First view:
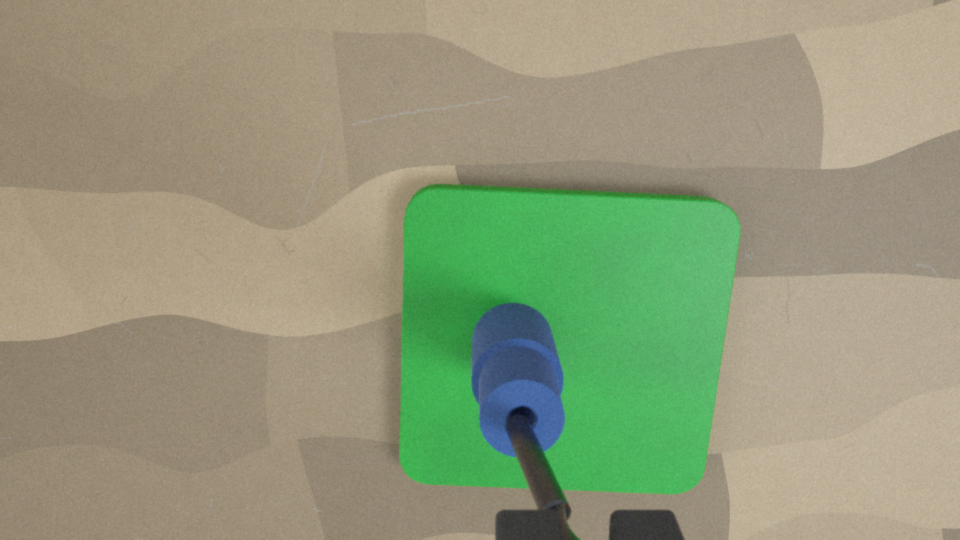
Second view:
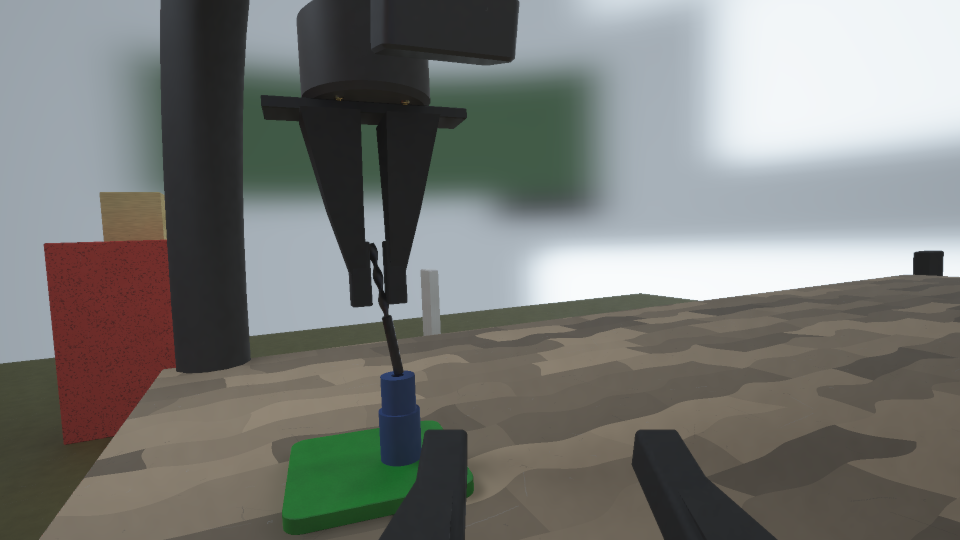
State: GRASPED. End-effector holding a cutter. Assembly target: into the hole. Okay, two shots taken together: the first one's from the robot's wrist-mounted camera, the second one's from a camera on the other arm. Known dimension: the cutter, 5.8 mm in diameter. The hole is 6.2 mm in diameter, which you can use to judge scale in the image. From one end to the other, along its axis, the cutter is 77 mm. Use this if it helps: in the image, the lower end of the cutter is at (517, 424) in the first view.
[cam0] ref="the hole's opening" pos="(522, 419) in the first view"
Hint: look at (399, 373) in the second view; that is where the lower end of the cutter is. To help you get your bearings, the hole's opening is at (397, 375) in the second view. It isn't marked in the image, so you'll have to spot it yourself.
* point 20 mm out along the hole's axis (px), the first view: (527, 466)
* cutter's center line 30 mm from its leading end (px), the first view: (550, 501)
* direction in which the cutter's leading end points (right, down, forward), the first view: [-0.16, -0.27, 0.95]
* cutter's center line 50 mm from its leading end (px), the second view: (380, 289)
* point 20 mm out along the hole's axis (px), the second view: (395, 340)
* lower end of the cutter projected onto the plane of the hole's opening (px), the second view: (399, 374)
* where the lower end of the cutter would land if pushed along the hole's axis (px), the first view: (517, 423)
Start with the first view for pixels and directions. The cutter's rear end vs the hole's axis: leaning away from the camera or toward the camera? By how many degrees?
away, 1.2 degrees
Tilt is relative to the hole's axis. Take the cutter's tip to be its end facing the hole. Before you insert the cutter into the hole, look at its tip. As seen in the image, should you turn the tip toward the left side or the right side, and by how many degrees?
The right side, 9.1 degrees
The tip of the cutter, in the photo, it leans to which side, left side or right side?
left
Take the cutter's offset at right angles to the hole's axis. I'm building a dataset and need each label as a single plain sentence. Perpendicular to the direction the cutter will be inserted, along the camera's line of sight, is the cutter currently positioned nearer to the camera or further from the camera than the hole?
It is positioned further from the camera.
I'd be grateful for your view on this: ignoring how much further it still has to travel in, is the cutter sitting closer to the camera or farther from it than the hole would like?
farther
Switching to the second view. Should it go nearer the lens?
Yes
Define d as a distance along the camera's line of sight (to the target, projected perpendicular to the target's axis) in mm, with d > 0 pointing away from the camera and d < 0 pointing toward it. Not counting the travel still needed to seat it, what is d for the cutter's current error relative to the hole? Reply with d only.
1
